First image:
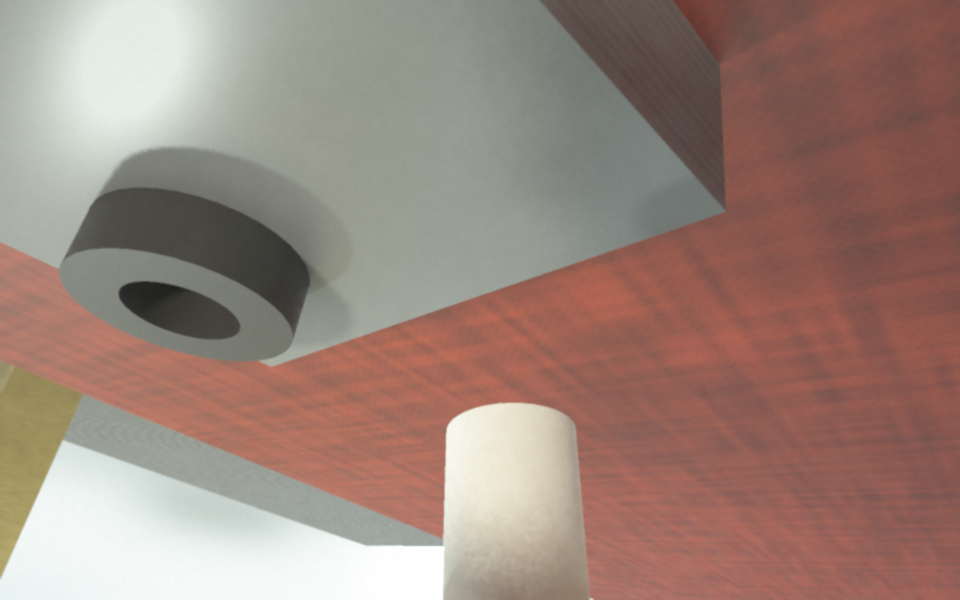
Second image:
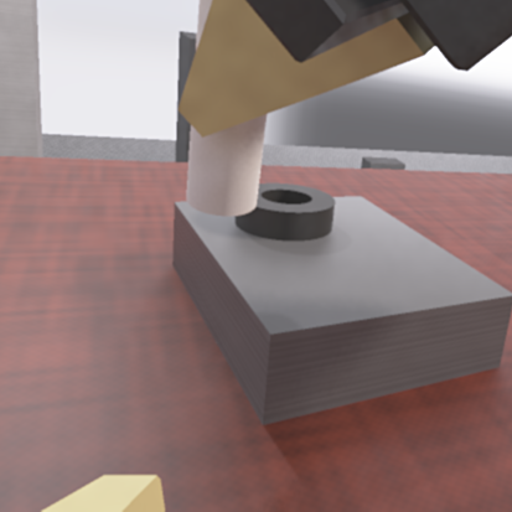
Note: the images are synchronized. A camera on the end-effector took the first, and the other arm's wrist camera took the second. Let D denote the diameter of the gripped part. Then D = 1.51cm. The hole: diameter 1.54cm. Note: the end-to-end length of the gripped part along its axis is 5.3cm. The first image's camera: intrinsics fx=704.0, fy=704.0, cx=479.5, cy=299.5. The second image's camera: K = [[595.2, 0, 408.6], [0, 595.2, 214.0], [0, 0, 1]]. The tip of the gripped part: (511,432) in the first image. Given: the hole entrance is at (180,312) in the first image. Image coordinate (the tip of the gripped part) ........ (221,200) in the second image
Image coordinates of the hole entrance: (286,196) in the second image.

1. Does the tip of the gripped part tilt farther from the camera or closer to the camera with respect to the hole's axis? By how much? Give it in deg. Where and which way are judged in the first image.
Farther, 7.7 degrees
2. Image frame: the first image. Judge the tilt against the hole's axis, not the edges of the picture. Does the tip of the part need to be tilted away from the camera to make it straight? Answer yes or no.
no
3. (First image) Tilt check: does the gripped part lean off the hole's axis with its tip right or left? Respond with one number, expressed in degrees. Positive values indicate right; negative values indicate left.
-6.0
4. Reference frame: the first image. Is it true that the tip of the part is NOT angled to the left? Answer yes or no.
no
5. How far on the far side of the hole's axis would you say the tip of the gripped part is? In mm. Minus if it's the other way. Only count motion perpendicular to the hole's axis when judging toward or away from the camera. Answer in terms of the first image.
-13
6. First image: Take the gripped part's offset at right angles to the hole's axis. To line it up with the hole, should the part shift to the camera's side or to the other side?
the other side
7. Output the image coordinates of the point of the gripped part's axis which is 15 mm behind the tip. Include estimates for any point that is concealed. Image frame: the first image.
(514,564)
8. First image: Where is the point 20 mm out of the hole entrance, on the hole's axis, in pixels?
(121,462)
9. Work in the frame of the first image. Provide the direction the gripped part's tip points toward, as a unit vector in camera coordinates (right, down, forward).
[0.00, -0.81, 0.58]
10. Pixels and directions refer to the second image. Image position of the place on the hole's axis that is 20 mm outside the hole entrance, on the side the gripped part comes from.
(292,131)
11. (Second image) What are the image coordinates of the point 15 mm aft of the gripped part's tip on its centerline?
(227,138)
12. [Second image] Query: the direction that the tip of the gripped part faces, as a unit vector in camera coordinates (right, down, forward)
[-0.22, 0.88, 0.43]
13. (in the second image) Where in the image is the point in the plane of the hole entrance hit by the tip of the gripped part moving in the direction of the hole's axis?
(219,243)
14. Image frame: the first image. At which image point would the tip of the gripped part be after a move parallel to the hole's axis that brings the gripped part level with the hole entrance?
(520,352)
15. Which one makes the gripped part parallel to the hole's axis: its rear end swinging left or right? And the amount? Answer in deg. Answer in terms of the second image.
Left, 2.4 degrees
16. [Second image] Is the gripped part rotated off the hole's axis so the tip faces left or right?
Left
